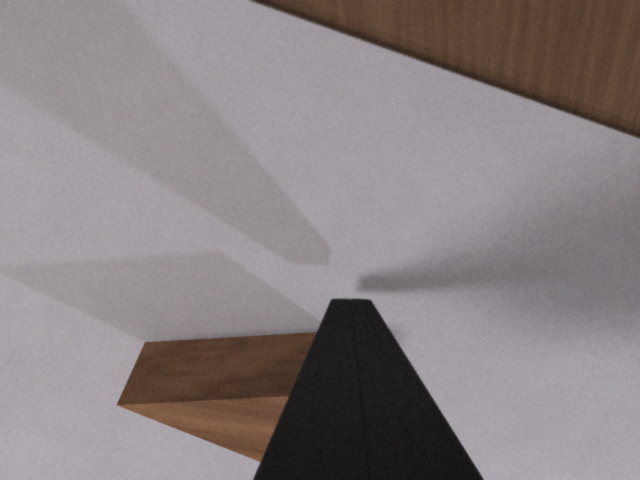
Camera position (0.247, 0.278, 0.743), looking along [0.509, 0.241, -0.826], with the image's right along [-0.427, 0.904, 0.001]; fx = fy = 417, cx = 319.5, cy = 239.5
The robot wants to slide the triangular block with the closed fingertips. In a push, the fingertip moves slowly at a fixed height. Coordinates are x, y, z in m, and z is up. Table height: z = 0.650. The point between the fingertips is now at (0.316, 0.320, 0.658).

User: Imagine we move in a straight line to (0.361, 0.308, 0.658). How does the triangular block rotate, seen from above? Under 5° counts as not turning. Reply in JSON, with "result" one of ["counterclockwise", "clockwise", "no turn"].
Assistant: {"result": "clockwise"}

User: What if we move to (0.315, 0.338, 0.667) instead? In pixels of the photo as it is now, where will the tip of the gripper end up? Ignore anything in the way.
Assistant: (415, 350)

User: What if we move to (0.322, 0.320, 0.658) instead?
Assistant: (340, 319)

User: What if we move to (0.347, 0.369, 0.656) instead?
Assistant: (435, 407)

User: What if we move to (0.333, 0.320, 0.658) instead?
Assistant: (323, 343)
